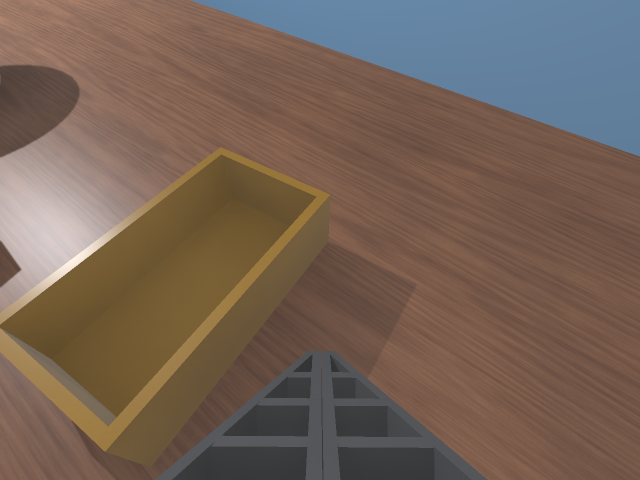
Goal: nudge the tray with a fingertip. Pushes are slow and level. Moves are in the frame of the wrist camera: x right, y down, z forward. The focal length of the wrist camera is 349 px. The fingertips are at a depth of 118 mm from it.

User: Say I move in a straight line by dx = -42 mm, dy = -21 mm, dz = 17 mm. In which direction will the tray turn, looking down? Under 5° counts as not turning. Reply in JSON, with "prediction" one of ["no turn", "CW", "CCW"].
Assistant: {"prediction": "no turn"}
